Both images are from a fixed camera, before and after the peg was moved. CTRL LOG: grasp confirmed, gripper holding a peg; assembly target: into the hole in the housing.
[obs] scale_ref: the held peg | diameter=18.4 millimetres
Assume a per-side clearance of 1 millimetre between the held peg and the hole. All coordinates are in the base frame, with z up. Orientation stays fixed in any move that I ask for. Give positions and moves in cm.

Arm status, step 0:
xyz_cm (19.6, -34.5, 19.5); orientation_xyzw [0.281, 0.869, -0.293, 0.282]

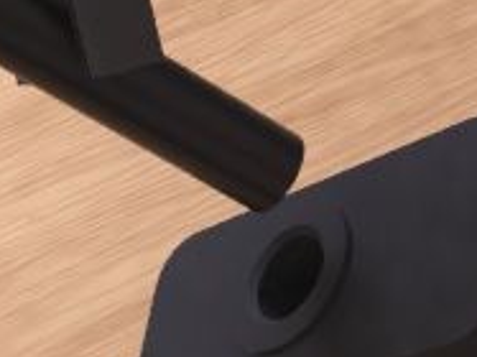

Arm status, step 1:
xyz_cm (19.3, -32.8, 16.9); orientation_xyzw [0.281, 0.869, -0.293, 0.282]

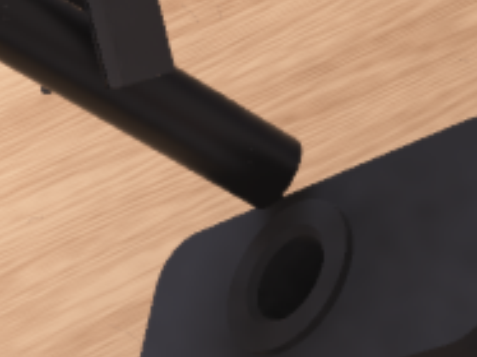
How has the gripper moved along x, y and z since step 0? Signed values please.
(-0.3, 1.7, -2.6)
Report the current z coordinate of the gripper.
16.9
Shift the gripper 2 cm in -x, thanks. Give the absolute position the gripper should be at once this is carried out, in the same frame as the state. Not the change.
(17.3, -32.8, 16.9)
